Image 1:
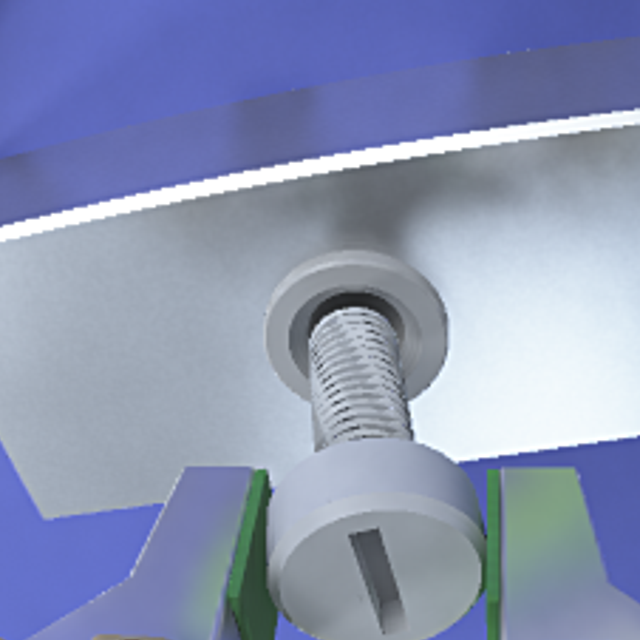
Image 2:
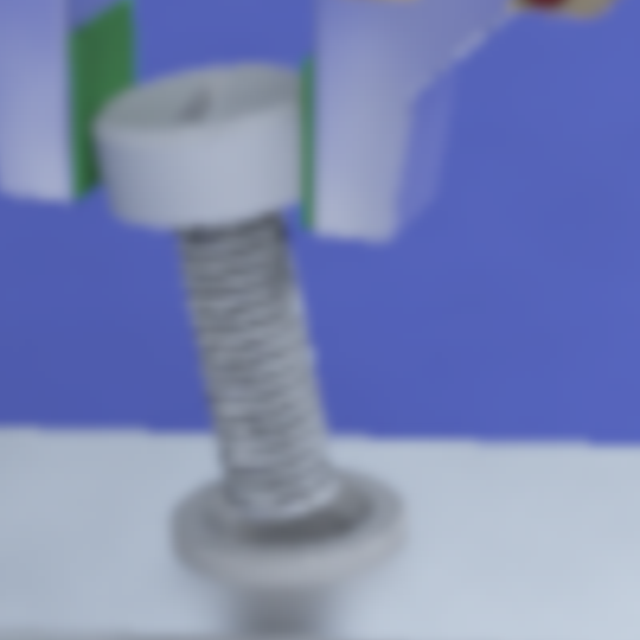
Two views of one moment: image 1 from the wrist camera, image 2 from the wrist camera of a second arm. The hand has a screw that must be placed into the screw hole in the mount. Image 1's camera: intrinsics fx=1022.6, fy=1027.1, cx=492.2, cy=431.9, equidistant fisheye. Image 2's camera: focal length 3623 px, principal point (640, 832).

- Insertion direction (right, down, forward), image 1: [-0.05, -0.64, 0.77]
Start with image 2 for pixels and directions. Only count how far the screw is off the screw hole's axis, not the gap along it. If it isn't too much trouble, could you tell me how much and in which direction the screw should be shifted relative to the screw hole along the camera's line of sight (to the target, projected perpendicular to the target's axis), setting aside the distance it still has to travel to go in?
1.2 mm away from the camera
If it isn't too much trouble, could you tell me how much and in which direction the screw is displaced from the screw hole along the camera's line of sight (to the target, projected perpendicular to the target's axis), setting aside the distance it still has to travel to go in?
1.2 mm toward the camera
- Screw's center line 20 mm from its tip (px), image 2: (240, 280)
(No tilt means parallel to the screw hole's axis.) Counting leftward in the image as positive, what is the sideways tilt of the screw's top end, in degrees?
7°
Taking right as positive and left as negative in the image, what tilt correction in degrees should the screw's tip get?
-7°
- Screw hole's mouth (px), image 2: (288, 510)
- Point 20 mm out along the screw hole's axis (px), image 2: (273, 296)
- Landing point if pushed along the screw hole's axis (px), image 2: (283, 516)
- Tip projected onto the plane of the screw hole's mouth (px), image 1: (354, 333)
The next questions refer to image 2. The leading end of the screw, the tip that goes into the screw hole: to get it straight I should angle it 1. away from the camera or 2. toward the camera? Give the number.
1
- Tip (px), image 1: (353, 343)
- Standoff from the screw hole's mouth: 1.9 mm
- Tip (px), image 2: (282, 496)
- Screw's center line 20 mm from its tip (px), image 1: (366, 460)
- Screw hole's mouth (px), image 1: (355, 343)
